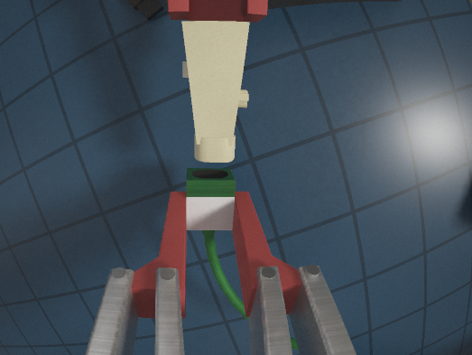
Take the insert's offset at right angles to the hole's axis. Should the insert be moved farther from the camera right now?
Yes
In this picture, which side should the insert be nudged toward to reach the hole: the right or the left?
It should be nudged toward the left.
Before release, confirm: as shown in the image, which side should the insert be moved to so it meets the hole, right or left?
Left
